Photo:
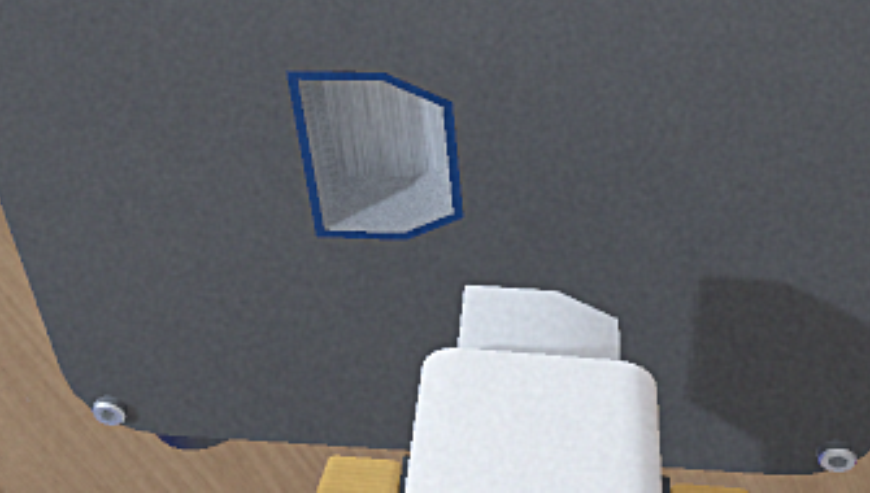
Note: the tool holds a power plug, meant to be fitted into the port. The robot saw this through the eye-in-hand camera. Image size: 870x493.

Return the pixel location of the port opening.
(379, 159)
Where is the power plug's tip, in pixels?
(541, 363)
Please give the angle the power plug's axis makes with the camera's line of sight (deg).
53
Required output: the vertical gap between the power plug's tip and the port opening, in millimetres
16.6
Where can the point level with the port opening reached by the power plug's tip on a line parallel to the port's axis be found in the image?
(547, 225)
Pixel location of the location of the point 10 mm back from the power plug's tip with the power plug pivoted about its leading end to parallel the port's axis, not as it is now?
(536, 465)
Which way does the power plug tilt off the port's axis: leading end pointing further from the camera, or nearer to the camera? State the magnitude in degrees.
0°
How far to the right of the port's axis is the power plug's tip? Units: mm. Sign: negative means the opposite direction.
+17.7
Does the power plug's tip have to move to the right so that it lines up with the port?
no
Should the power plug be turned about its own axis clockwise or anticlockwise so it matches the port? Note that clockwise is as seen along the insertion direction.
anticlockwise
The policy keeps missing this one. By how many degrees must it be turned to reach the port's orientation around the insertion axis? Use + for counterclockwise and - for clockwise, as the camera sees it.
2°
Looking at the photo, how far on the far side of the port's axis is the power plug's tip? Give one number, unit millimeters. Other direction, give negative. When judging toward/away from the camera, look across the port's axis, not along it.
+5.8
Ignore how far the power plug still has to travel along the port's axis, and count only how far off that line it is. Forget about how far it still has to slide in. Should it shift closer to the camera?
Yes
